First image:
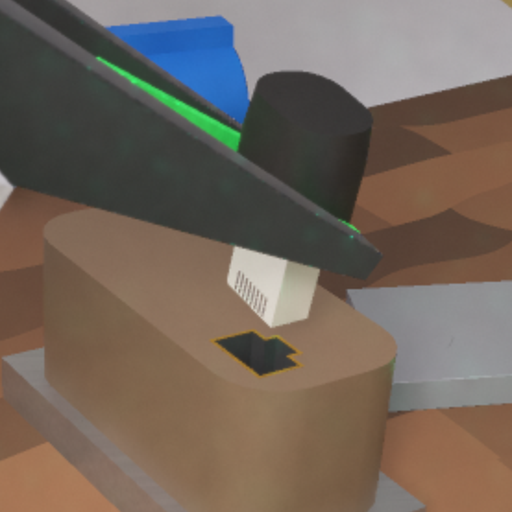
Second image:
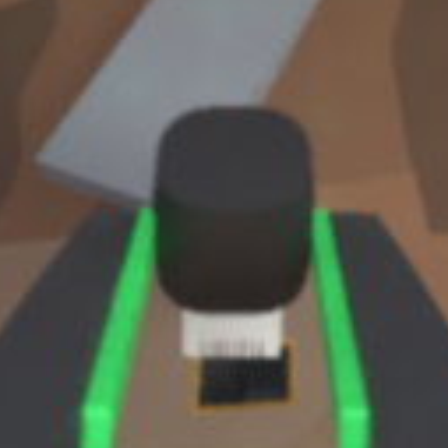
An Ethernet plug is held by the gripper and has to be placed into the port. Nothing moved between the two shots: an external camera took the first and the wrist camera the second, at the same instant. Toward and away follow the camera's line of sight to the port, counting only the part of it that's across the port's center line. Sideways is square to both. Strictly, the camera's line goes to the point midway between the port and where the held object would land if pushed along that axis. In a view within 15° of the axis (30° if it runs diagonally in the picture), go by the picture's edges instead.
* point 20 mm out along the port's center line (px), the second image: [213, 285]
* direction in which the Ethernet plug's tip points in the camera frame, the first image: [-0.23, 0.73, 0.64]

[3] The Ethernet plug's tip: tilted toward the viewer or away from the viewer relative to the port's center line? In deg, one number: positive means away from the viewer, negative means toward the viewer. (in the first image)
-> 9

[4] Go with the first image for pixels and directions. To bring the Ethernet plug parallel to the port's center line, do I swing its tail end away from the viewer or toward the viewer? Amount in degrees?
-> away, 9°
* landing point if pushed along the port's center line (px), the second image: [244, 366]
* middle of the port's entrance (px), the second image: [244, 375]
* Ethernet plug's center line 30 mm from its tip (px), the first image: [309, 122]

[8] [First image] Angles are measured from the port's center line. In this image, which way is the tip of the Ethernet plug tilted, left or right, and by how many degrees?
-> Left, 7 degrees

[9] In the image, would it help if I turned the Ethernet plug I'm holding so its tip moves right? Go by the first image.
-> Yes
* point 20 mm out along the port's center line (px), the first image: [266, 230]
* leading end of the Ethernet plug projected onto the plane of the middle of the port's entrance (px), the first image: [262, 351]
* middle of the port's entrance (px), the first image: [256, 353]

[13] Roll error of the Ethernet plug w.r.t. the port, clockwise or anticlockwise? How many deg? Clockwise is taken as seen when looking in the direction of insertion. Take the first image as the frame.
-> anticlockwise, 1°
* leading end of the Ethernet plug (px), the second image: [232, 331]
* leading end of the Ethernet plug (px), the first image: [266, 301]
